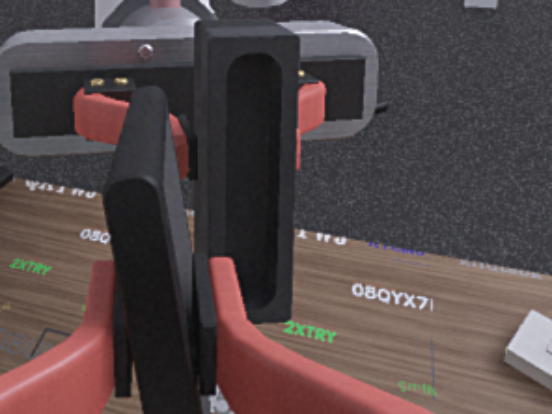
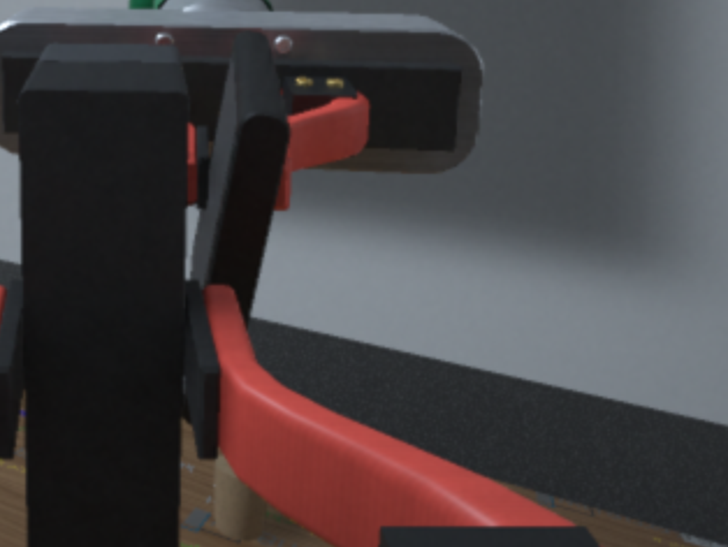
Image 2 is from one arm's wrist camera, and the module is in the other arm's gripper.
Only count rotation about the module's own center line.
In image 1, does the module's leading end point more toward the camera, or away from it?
away

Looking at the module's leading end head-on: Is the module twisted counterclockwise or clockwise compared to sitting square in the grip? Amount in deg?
clockwise, 9°

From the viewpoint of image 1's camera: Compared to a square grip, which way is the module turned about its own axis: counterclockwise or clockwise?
counterclockwise

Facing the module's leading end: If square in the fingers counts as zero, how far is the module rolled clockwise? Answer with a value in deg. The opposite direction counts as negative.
9

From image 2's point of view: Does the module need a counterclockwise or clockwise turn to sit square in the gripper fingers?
counterclockwise

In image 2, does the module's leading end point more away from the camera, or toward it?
toward
